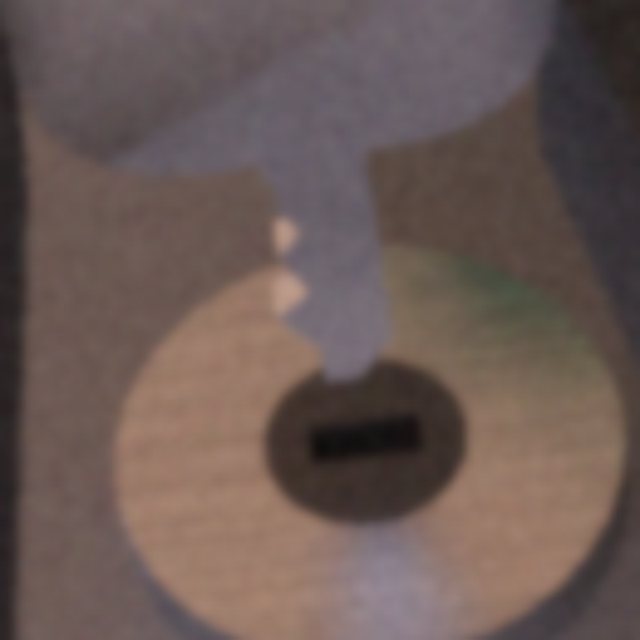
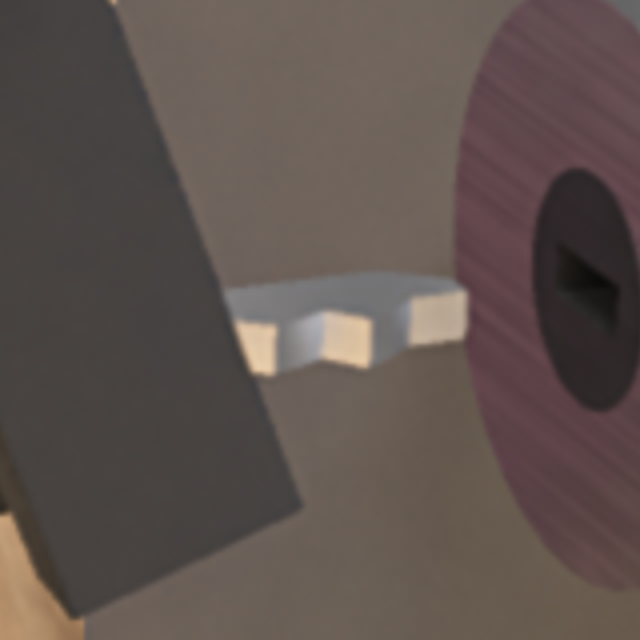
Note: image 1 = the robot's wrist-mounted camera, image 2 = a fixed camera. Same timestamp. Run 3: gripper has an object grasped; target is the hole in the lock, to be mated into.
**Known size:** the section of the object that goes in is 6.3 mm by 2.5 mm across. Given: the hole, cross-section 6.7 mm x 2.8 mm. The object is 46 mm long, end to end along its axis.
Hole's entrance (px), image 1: (365, 439)
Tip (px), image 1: (340, 362)
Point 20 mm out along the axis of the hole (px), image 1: (324, 214)
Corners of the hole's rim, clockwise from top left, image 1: (307, 427), (418, 412), (423, 451), (311, 466)
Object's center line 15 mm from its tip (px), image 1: (310, 185)
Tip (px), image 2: (457, 308)
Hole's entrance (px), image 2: (588, 290)
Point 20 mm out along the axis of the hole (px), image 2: (224, 336)
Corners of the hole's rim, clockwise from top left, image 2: (560, 240), (620, 287), (616, 340), (556, 293)
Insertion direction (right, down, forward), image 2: [0.92, -0.14, 0.36]
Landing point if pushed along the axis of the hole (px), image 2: (593, 291)
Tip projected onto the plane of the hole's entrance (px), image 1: (355, 442)
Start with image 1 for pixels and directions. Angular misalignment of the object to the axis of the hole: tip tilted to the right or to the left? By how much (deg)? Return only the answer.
0°
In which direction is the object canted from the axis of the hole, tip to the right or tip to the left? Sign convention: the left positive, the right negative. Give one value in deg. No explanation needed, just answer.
0
